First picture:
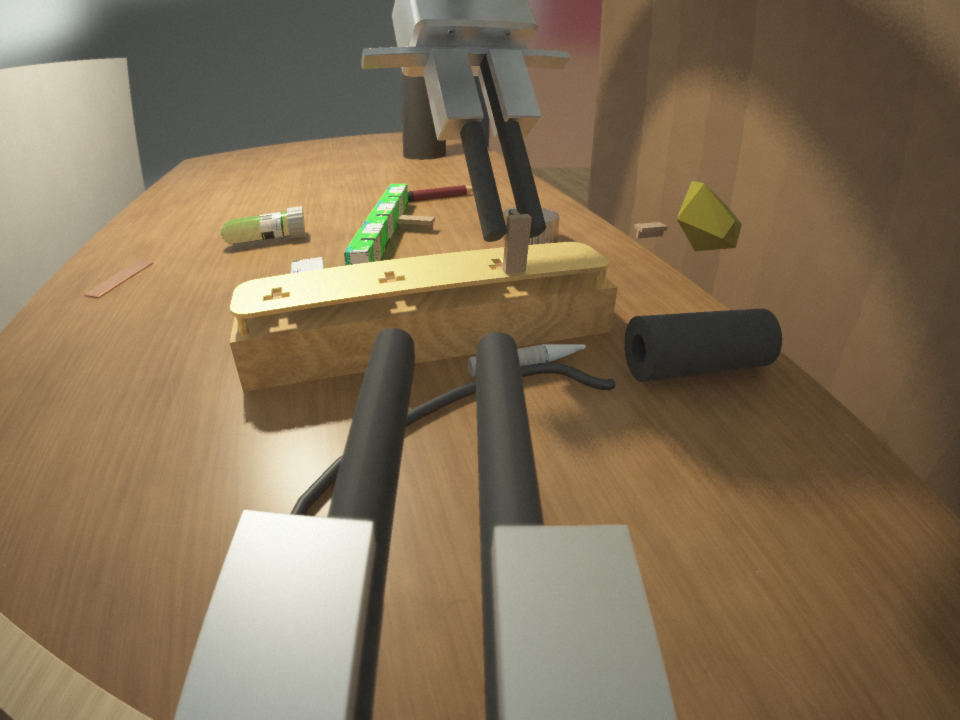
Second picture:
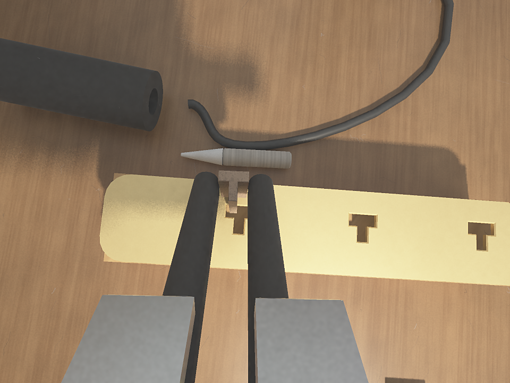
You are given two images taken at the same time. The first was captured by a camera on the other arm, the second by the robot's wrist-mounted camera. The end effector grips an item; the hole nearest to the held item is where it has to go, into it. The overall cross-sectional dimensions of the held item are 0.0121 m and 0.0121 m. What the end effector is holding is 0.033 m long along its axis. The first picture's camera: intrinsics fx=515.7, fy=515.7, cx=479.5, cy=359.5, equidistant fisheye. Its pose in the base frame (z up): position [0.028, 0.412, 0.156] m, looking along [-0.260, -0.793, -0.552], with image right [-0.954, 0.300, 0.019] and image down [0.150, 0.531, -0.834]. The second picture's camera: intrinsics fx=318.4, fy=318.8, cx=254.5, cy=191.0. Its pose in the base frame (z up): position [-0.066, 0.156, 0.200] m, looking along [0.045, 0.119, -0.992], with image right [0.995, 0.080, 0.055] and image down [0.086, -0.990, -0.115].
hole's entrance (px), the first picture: [500, 263]
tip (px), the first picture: [511, 267]
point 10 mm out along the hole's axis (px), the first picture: [500, 247]
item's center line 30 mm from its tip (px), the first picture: [516, 217]
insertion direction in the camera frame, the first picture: [-0.02, 0.83, 0.55]
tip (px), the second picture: [233, 200]
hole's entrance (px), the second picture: [239, 219]
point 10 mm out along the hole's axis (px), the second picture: [239, 219]
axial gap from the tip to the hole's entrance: 0.7 mm
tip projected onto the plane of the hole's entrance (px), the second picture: [233, 201]
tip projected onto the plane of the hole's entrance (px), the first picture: [511, 269]
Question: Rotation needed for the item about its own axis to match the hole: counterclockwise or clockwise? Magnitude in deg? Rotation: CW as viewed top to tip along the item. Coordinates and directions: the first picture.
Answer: clockwise, 2.0°
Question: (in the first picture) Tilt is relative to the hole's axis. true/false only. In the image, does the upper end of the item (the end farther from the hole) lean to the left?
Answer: false
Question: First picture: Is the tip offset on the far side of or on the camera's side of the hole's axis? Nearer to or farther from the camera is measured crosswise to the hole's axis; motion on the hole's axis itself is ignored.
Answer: camera's side
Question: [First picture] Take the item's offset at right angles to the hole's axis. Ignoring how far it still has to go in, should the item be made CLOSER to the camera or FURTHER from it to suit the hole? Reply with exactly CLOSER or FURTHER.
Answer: FURTHER
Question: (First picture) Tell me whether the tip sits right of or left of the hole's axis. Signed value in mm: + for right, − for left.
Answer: 6.3
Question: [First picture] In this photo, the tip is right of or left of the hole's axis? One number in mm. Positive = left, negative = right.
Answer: -6.3
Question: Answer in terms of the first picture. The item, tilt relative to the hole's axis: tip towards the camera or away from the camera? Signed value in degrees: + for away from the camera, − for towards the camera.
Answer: 5.1
